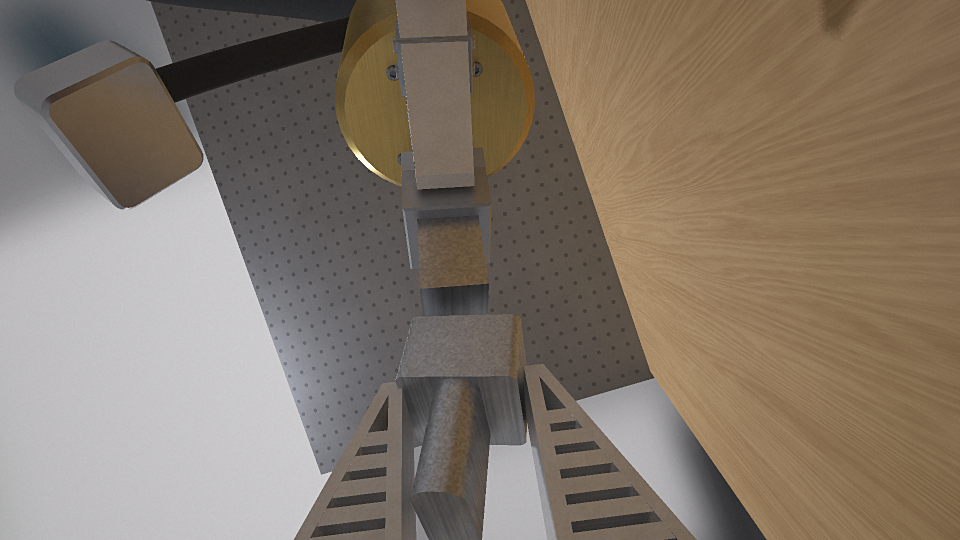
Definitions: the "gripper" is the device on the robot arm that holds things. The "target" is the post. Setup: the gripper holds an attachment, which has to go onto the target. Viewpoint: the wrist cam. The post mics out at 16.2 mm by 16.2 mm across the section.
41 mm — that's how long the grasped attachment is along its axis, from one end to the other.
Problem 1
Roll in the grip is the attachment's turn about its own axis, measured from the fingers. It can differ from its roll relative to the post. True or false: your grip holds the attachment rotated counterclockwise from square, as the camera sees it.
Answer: True
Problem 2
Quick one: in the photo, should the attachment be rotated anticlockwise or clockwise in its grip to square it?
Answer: It should be rotated clockwise in its grip.
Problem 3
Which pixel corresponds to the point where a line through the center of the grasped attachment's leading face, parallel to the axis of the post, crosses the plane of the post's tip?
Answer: x=469, y=319
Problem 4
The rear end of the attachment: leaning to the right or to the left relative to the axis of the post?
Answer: Left
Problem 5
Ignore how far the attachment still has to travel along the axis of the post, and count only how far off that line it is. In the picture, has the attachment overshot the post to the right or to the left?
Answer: It has overshot to the right.
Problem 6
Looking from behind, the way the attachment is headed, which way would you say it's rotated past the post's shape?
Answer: Counterclockwise.
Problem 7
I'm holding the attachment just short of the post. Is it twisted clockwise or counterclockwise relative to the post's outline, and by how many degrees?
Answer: Counterclockwise, 8 degrees.
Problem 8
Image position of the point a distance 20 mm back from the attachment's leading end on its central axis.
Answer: x=462, y=423
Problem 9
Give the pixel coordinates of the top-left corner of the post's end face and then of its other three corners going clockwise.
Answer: x=419, y=288, x=488, y=283, x=487, y=324, x=424, y=329
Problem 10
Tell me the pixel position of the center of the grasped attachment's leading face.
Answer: x=472, y=351
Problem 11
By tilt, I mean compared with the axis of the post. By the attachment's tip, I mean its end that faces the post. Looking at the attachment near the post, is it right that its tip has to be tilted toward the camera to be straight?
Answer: Yes
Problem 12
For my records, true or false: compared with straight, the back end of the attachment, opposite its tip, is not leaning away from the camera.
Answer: True
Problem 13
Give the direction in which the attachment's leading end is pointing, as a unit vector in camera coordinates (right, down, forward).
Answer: [0.10, -0.66, 0.75]
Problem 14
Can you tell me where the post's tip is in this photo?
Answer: x=455, y=307
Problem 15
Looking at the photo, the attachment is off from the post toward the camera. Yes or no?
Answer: No
